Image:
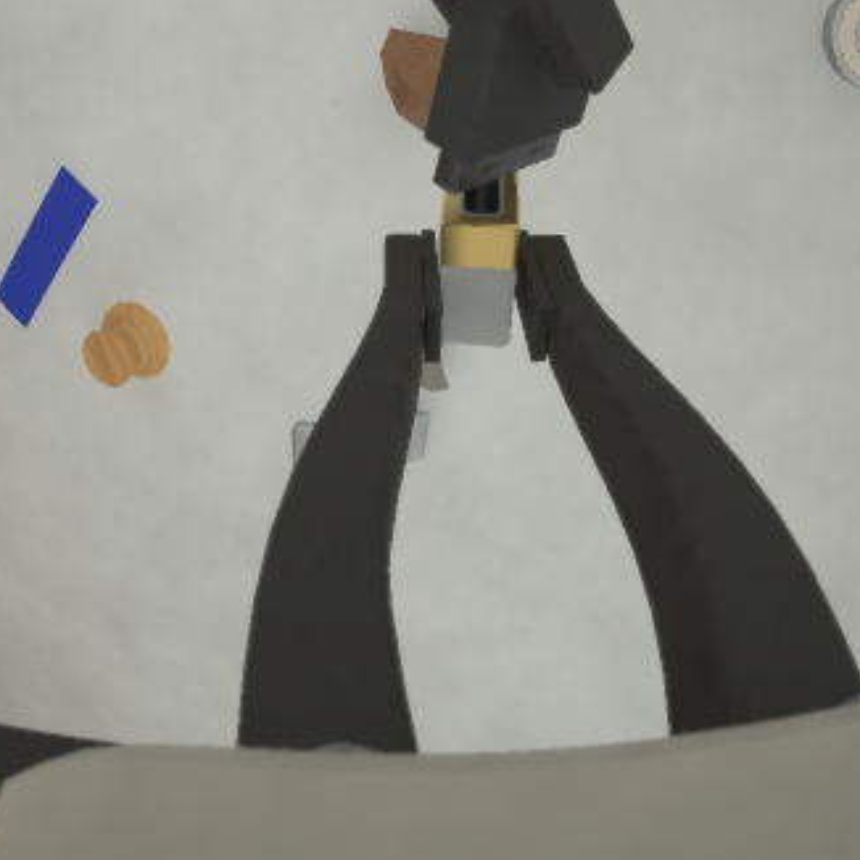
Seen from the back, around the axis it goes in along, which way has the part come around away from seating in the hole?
Clockwise

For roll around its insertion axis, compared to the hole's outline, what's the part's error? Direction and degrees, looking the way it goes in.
Clockwise 37°

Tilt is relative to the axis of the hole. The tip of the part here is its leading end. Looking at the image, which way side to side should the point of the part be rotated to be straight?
Right

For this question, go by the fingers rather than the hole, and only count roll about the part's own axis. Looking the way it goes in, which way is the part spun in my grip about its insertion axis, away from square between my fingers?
Counterclockwise

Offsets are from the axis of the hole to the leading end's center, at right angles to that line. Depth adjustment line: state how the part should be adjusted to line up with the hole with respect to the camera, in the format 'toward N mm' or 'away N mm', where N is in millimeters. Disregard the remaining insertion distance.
away 3.3 mm

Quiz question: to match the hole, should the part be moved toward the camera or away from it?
Away from it

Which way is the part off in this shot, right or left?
It's off to the right.

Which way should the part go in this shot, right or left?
It should go left.

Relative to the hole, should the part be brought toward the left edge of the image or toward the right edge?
It should be brought toward the left edge.
